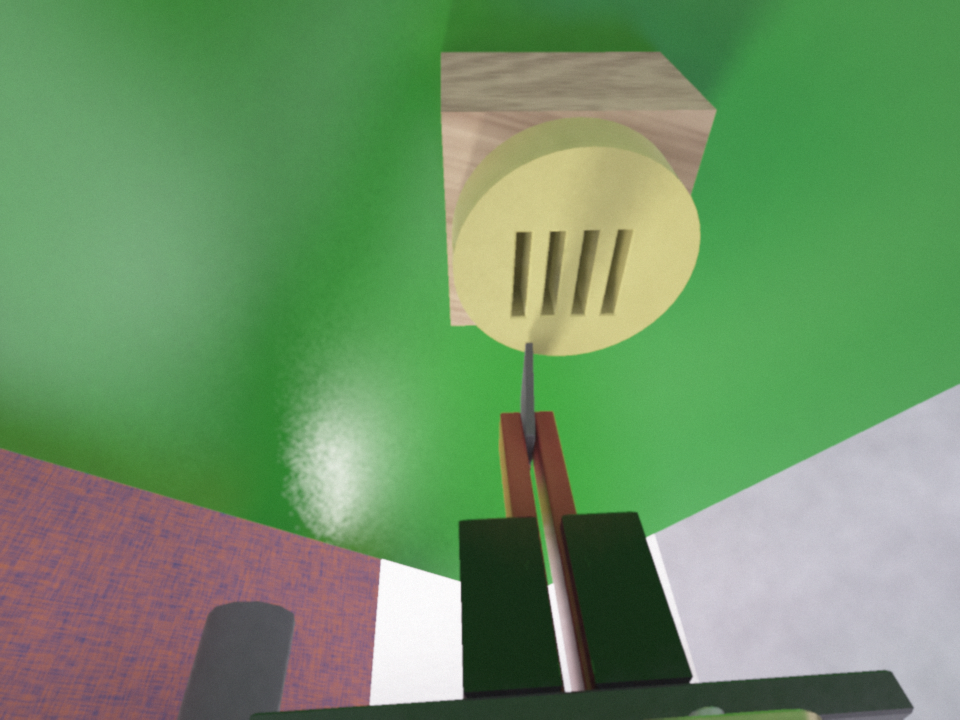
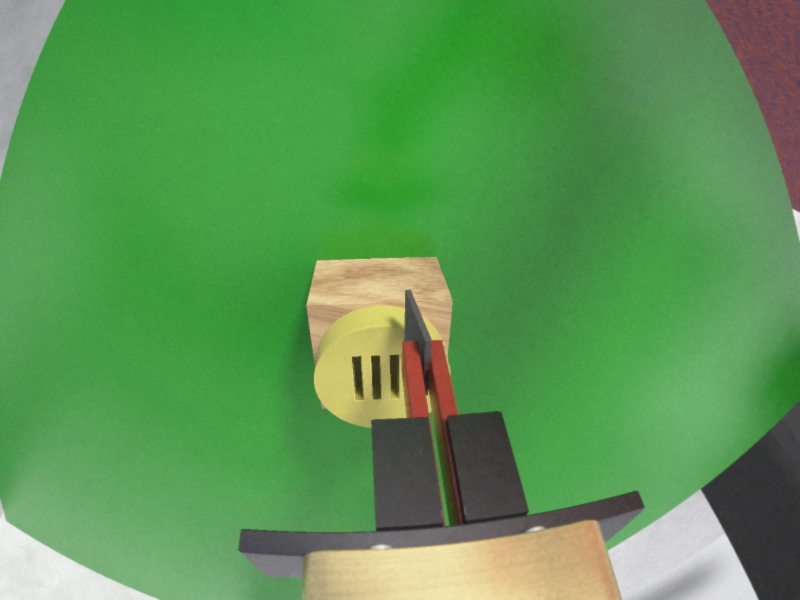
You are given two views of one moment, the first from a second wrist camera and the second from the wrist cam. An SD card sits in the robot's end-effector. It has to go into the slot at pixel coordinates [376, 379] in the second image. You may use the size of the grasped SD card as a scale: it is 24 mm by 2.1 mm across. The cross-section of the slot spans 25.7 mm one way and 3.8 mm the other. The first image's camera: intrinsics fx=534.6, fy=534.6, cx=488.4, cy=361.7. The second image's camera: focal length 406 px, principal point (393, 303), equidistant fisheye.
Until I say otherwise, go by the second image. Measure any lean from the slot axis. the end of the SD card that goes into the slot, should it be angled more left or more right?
right

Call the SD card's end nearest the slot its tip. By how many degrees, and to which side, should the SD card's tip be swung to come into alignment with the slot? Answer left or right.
6 degrees, right

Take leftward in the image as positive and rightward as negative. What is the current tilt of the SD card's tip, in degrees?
6°

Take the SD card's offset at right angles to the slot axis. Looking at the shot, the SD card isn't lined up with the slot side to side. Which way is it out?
Right

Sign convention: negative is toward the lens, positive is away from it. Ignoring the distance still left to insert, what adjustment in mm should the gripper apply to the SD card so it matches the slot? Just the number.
31.8
